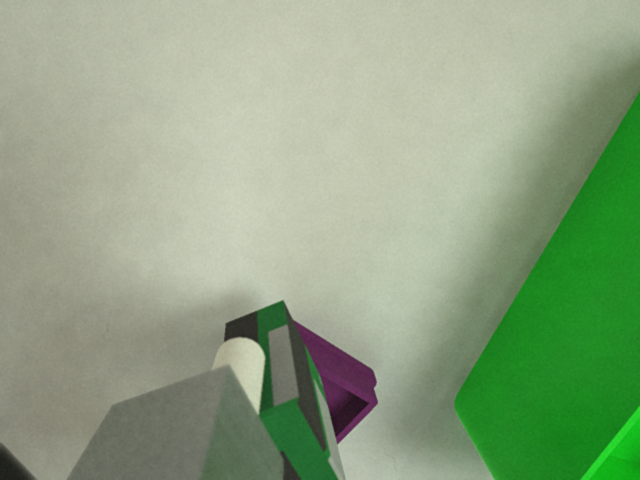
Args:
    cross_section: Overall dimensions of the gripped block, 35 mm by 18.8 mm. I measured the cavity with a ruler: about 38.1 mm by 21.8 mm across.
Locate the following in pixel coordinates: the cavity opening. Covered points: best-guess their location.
[310, 400]
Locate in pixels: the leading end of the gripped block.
[276, 350]
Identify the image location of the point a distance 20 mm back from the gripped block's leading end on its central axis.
[281, 399]
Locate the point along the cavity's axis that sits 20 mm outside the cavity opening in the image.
[314, 449]
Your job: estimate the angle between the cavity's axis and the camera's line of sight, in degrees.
44
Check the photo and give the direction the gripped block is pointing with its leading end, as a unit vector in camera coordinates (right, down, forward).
[-0.18, -0.39, 0.90]
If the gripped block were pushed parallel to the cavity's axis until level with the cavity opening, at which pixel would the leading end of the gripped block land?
[276, 343]
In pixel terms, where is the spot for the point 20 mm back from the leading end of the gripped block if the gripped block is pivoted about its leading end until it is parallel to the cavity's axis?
[273, 396]
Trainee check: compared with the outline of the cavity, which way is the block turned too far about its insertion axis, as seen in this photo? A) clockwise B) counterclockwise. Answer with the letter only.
A
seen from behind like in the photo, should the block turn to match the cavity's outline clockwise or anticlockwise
anticlockwise
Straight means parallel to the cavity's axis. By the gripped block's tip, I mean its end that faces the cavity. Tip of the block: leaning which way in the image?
Left
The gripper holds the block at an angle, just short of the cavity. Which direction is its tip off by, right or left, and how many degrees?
Left, 6 degrees
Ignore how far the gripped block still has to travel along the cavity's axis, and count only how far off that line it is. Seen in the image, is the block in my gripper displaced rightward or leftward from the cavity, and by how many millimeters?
Leftward, 11.5 mm
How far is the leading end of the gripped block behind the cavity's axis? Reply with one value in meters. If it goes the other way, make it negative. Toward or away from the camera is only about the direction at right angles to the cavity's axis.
-0.0249
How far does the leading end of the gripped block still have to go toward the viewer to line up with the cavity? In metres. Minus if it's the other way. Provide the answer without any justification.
-0.0249
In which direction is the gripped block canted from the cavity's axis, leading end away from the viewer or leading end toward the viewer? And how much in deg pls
4 deg toward
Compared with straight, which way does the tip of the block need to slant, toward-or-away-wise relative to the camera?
Away from the camera
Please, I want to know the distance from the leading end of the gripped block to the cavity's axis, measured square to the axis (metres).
0.0274
